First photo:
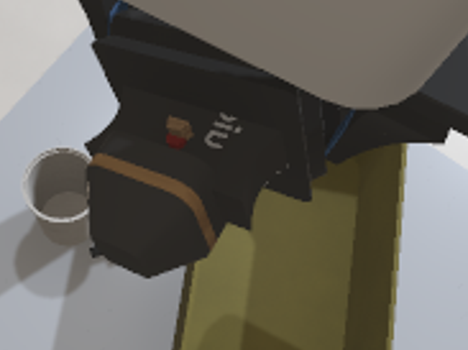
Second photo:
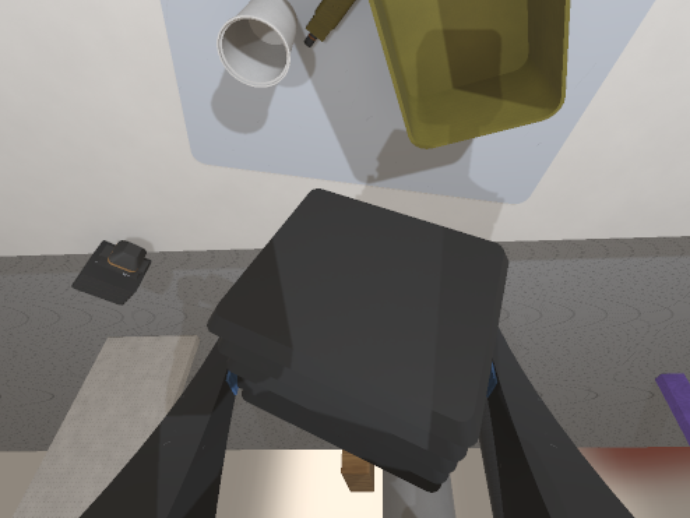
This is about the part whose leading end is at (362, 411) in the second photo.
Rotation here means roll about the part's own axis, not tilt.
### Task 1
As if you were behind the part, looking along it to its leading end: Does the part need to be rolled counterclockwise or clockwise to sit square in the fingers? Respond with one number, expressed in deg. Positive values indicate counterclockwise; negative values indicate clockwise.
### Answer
22
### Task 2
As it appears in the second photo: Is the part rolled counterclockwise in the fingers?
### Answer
no
